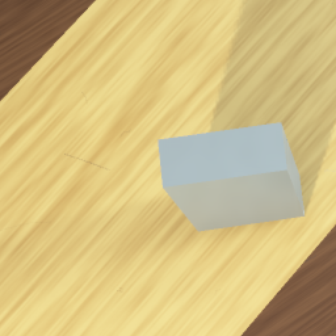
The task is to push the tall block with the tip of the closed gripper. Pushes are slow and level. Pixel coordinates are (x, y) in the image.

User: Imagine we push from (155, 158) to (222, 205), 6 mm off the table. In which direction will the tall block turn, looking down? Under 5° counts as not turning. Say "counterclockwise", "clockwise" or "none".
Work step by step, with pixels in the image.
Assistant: In the image, it goes mostly right.
The center of mass is at (236, 180). Projected to the push's height, it's at (247, 201).
The push's line passes below the center of mass.
Pushing right, below the center of mass, turns it counterclockwise.
Answer: counterclockwise
